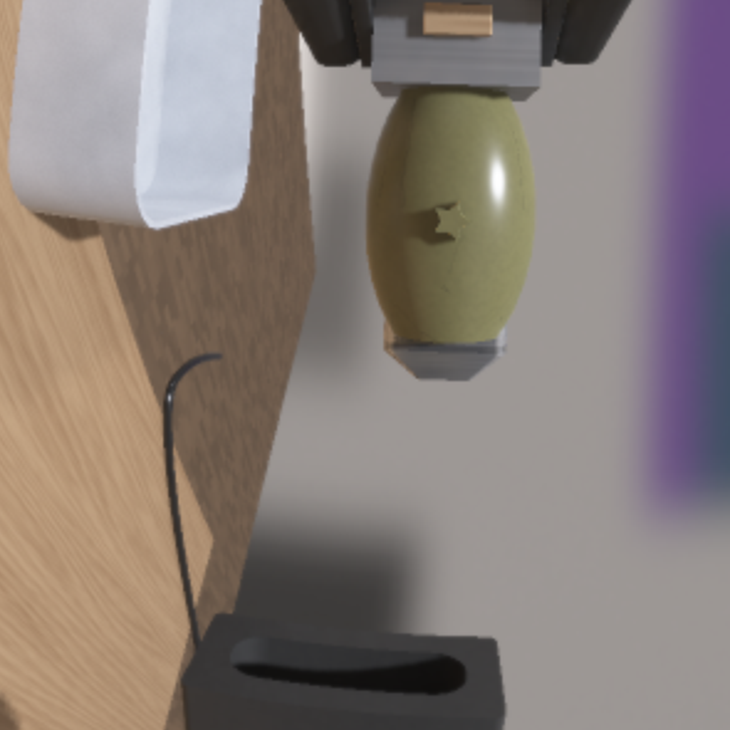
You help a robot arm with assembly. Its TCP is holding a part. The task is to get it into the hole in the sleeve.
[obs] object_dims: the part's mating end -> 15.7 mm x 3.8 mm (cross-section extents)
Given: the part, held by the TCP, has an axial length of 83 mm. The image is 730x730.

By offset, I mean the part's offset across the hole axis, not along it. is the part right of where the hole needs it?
yes
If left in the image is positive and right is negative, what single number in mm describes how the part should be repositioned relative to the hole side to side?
+7.1 mm
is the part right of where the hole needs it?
yes
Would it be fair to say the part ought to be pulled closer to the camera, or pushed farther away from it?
pulled
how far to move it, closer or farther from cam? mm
closer, 47.2 mm
